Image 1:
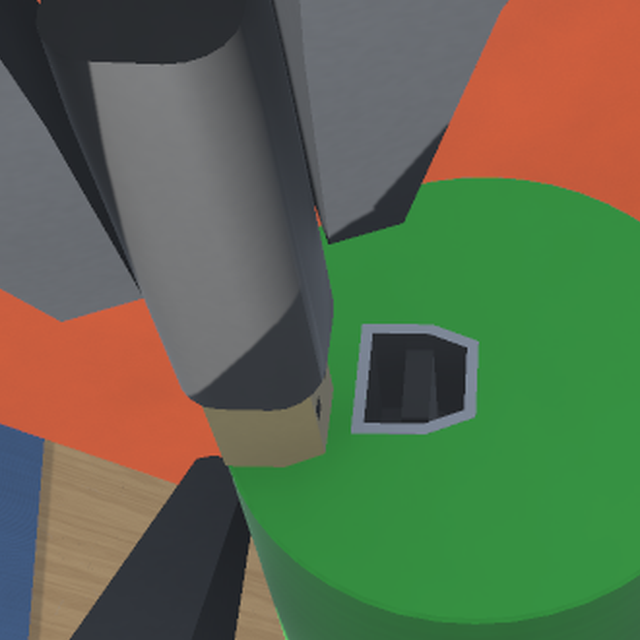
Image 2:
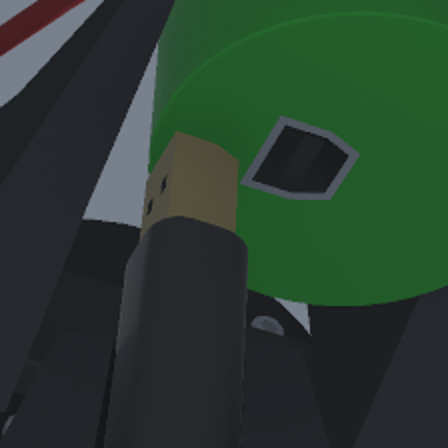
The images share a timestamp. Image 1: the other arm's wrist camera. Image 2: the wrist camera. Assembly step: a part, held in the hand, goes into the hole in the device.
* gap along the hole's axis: 0.3 mm
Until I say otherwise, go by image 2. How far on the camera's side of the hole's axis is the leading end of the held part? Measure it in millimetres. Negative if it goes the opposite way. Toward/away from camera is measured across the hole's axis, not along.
0.0
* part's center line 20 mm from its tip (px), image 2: x=181, y=323
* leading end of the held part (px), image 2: x=194, y=165
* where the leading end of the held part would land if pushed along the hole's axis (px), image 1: x=282, y=423
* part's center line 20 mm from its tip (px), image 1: x=239, y=280
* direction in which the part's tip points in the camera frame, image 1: [-0.06, 0.57, 0.82]
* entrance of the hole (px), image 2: x=302, y=163
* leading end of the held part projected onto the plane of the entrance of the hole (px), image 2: x=194, y=163
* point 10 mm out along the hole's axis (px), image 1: x=410, y=306
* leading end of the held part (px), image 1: x=282, y=421
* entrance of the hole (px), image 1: x=417, y=377
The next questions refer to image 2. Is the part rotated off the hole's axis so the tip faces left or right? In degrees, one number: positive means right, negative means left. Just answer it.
1
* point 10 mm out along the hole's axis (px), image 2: x=305, y=235
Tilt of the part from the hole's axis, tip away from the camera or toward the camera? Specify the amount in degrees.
3° toward
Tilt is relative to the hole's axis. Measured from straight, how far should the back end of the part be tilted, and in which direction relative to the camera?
3°, toward the camera
